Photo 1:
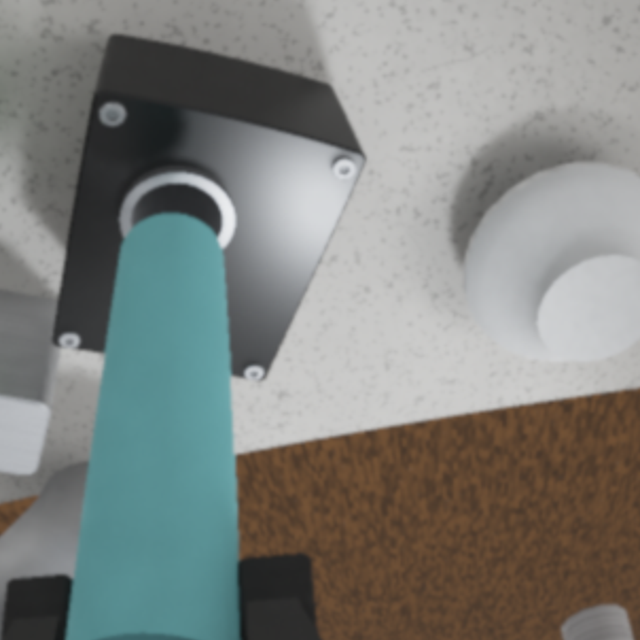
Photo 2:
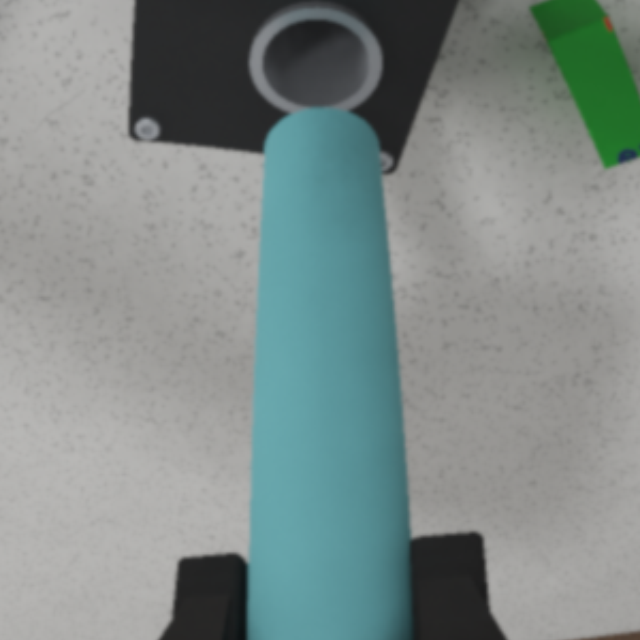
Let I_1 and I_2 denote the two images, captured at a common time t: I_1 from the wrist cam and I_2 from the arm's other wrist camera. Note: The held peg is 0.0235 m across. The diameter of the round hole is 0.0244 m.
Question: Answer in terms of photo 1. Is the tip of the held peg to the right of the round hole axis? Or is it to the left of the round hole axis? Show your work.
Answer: Tip at (171, 258), round hole at (177, 221)
Gap along the axis ≈ 27.5 mm
Pushed straight in, it lands at (172, 199)
Its miss has a component of 5.2 px left
Scale that way ≈ 3.87 px/mm
Offset = 5.2 / 3.87 = 1.3 mm
So: left

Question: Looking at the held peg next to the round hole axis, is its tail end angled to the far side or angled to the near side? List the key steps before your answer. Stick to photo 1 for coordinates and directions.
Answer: Tip at (171, 258)
50 mm back along its center line: (165, 398)
If it were straight, that would be at (169, 416)
The difference has a component of 16.7 px to the near side
At about 3.83 px/mm, that's 16.7 / 3.83 = 4.4 mm
Its tail end leans asin(4.4 / 50) = 5° that way, so its tip points to the far side
So: near side

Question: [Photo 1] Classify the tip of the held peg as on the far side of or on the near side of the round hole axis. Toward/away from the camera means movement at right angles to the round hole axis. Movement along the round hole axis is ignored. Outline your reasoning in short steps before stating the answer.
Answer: Photo 1: tip at (171, 258), round hole at (177, 221)
Photo 2: tip at (322, 151), round hole at (315, 64)
Let g be the gap along the axis, d the offset away from photo 1's camera, and s the offset to the right in photo 1
s ≈ -1.3 mm
In photo 1 it looks 8.6 mm out along the axis: 0.53 g + 0.85 d + 0.01 s = 8.6
In photo 2 it looks 18.7 mm out along the axis: 0.46 g - 0.89 d + 0.04 s = 18.7
Solving: g = 27.4 mm, d = -6.9 mm
So: near side
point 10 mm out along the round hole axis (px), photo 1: (177, 242)
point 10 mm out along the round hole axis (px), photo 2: (315, 84)
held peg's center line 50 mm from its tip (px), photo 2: (326, 340)
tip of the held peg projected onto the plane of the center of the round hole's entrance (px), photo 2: (322, 89)

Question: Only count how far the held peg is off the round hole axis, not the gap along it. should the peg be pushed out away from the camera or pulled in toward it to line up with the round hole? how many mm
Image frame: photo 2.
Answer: pulled in toward the camera, 6.9 mm

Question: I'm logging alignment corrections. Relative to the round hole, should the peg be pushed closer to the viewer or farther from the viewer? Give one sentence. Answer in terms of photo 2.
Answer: It should be pushed closer to the viewer.

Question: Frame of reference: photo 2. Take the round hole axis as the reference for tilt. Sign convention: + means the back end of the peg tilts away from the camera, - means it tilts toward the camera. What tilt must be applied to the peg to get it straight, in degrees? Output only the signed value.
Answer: -5

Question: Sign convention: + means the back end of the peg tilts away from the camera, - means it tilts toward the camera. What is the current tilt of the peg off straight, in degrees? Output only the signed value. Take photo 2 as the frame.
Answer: +5
